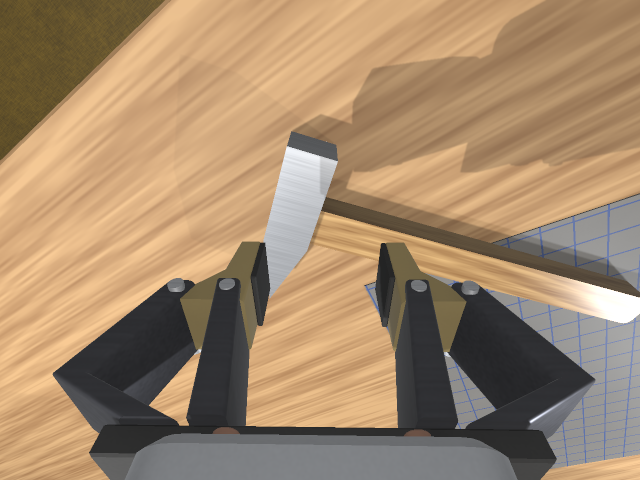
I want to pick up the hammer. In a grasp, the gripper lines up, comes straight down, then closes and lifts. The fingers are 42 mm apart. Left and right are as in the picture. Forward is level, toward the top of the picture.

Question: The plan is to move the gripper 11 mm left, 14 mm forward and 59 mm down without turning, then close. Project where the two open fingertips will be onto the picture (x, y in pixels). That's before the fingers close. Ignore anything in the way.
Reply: (261, 172) and (344, 172)

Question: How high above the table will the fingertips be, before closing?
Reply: 14 mm

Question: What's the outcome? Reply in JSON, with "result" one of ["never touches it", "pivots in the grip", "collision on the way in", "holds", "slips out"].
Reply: {"result": "holds"}

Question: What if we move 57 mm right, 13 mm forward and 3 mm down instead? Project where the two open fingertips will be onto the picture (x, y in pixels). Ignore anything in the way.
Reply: (420, 235) and (534, 236)

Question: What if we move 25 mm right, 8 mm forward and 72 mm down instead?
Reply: (329, 173) and (406, 173)
